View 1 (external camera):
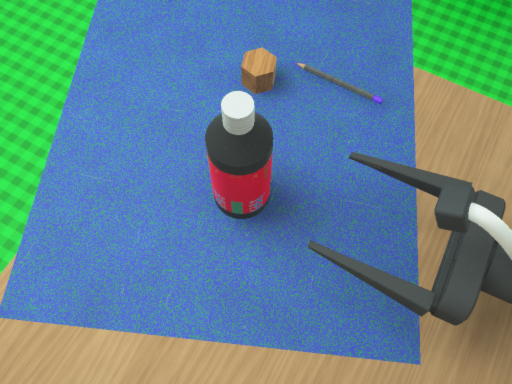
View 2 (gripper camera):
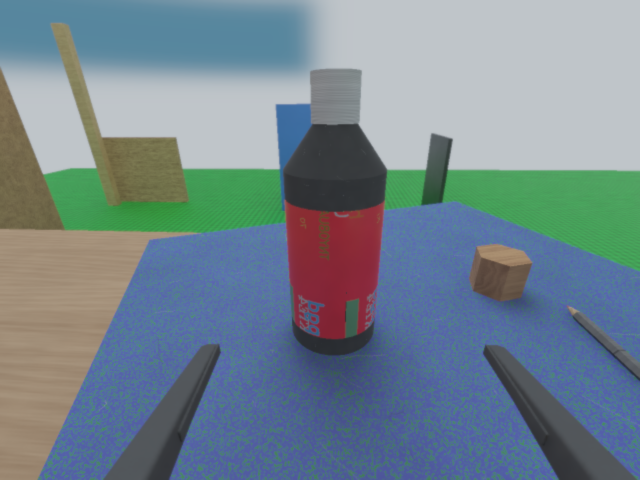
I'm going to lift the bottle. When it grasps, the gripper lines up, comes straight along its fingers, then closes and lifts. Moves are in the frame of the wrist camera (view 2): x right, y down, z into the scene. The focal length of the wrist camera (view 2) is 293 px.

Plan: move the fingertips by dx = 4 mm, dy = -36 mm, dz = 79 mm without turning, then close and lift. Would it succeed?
Yes.

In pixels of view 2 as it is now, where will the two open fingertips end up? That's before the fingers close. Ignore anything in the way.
(267, 248) and (422, 248)

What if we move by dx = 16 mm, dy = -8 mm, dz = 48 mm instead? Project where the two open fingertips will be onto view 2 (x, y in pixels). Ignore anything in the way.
(279, 300) and (464, 301)

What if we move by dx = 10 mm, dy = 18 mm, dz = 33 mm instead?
(262, 359) and (466, 360)

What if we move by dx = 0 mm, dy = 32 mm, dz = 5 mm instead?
(224, 421) and (476, 423)

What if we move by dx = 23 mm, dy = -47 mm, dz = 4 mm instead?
(280, 225) and (534, 224)
